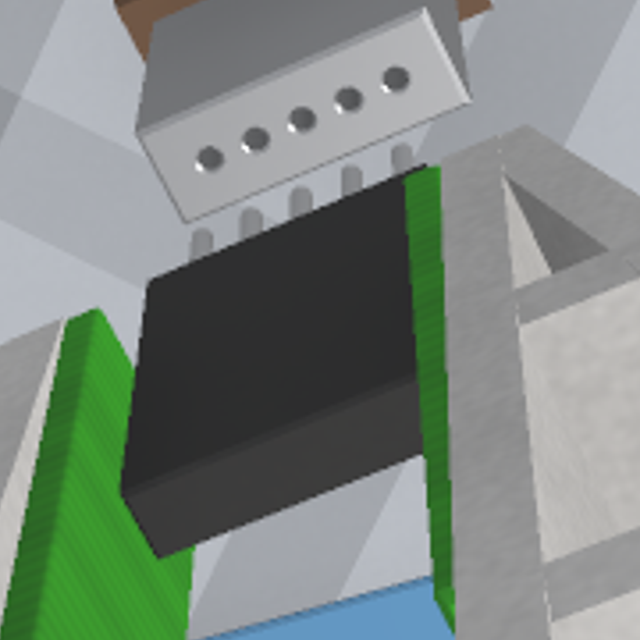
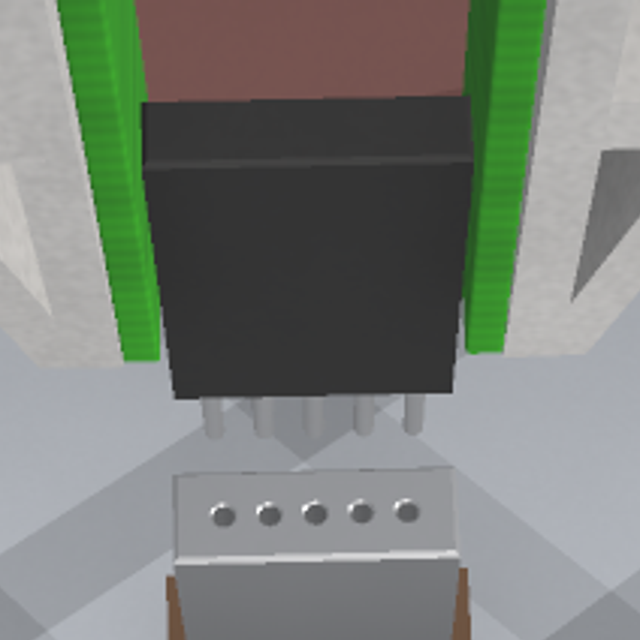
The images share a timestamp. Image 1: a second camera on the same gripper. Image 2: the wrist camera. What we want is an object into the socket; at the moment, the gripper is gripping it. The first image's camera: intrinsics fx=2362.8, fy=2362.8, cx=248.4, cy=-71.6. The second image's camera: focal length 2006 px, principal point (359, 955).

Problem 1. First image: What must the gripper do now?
It's lined up and straight, so guide it straight in.
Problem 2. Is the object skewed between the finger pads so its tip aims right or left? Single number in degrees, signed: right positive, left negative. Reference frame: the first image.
-0.3
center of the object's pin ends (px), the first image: (301, 195)
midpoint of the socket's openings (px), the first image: (302, 120)
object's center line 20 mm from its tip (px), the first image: (300, 354)
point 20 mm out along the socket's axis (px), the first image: (299, 256)
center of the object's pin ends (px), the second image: (314, 429)
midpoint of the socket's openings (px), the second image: (315, 512)
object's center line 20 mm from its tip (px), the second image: (309, 253)
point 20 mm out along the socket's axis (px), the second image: (311, 362)
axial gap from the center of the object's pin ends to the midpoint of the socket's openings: 12 mm
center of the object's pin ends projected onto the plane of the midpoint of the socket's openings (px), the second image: (316, 512)
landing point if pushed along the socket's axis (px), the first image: (302, 120)
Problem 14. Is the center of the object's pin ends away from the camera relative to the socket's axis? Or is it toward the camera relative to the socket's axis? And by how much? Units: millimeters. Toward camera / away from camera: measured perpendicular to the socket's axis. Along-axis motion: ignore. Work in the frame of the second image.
0 mm
